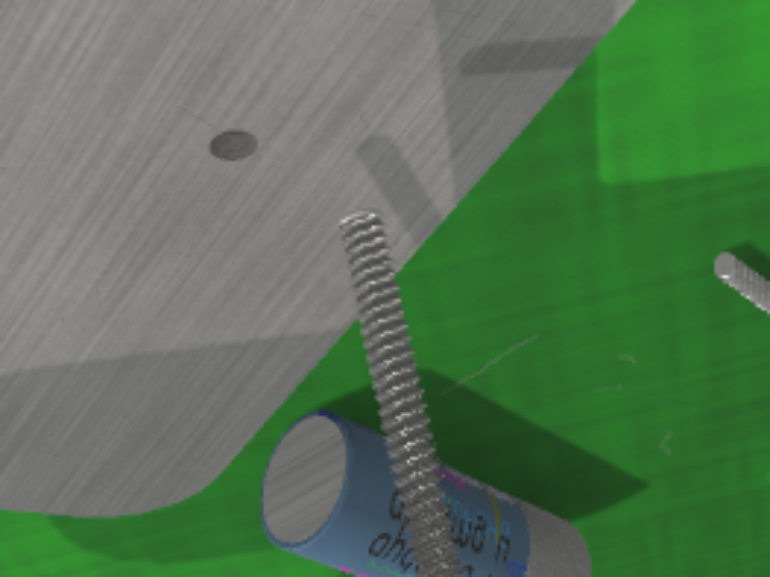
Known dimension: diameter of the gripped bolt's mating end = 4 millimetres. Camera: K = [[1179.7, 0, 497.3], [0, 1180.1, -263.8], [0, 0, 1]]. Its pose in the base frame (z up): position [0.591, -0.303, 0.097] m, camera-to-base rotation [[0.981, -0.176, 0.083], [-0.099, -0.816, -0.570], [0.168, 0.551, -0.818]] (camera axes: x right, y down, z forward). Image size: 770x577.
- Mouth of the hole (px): (233, 145)
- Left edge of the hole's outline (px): (209, 147)
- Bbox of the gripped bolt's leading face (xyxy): [336, 206, 380, 224]
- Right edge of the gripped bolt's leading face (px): (380, 209)
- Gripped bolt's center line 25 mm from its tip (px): (436, 558)
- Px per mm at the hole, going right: 11.0
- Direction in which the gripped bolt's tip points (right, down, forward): [-0.29, -0.79, 0.54]
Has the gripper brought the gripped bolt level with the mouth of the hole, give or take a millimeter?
No
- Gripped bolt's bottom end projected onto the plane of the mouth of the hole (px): (349, 102)
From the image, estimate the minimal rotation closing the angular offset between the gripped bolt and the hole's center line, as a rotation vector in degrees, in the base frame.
[-22, -6, 0]
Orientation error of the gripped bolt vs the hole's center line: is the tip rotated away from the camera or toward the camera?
Toward
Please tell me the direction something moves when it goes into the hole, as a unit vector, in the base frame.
[0.00, 0.00, -1.00]
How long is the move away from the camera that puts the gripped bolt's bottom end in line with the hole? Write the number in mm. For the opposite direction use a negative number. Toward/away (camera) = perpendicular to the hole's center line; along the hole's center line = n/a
5
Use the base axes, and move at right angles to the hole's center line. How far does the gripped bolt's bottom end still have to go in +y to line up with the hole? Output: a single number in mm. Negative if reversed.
-3
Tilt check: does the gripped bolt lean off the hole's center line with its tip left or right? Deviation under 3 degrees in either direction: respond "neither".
Left
